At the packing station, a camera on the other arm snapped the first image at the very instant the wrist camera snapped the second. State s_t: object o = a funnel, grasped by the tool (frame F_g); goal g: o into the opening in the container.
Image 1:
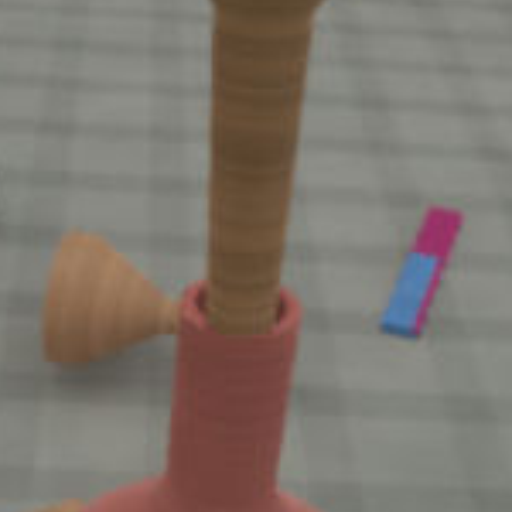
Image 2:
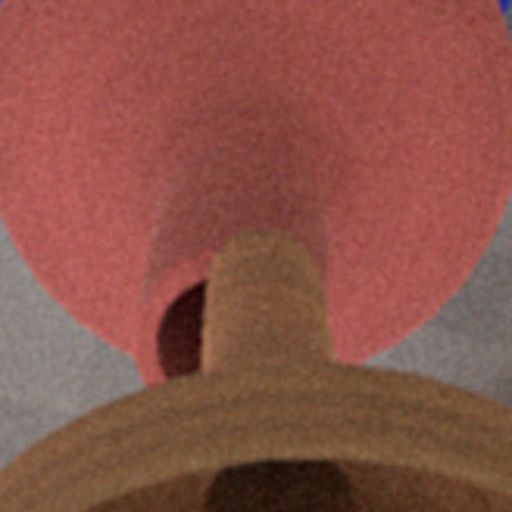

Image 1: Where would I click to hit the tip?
(240, 317)
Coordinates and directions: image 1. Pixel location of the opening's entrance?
(241, 303)
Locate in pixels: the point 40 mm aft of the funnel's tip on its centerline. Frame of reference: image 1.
(260, 58)
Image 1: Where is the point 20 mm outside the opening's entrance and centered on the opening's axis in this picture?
(255, 185)
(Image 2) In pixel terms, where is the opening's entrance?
(231, 346)
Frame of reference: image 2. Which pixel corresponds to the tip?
(263, 282)
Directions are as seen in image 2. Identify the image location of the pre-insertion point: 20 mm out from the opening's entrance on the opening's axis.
(223, 439)
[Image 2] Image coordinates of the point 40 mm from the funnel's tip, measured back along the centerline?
(277, 472)
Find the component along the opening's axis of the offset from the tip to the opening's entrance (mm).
2.6 mm
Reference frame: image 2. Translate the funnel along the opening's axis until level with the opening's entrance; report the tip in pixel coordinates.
(263, 271)
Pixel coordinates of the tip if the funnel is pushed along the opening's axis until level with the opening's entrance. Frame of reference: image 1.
(238, 332)
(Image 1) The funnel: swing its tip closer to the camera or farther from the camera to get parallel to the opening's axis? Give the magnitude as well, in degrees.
closer, 2 degrees
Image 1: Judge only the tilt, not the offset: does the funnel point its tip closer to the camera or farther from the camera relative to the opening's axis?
farther
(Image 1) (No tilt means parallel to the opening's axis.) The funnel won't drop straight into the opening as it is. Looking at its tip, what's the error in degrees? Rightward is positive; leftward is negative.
+2°
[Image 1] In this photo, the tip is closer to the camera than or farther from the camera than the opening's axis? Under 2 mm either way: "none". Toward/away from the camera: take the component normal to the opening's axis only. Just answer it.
closer
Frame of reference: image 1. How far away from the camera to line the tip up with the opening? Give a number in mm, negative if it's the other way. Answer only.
8.2
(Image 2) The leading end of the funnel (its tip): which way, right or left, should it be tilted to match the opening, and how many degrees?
Right, 3°
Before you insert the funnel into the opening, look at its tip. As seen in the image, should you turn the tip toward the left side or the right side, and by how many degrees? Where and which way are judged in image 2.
The right side, 3 degrees
